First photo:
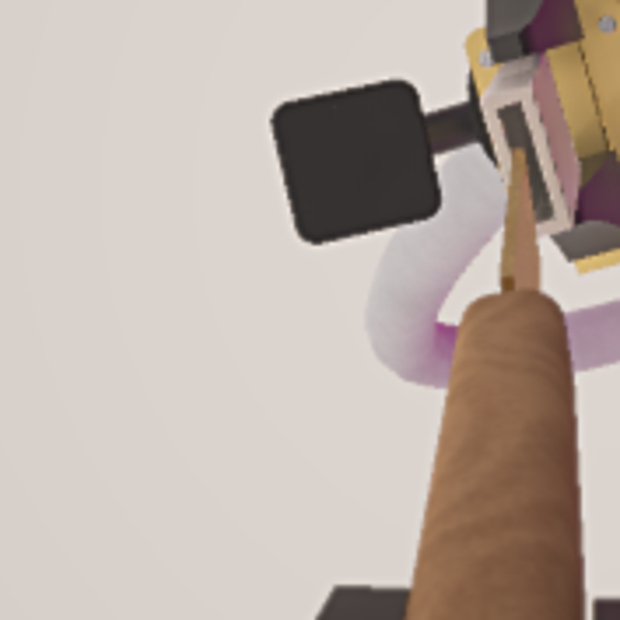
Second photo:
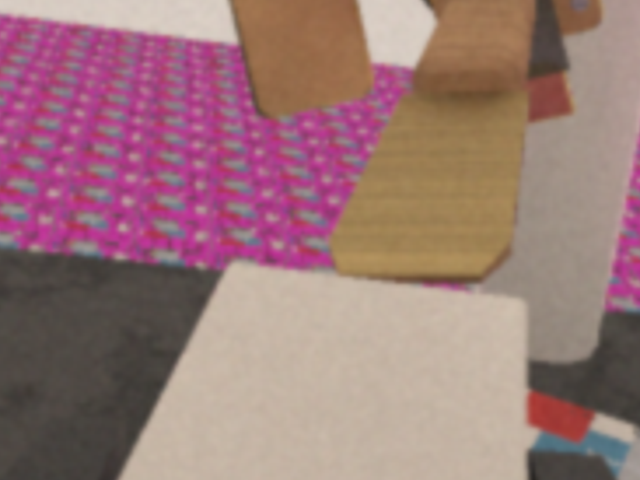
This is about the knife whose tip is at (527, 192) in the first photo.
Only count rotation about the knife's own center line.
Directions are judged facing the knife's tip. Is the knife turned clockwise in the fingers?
Yes
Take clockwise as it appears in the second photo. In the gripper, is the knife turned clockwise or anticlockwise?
Clockwise
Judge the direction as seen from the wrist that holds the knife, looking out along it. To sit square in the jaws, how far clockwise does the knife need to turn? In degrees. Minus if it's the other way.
12
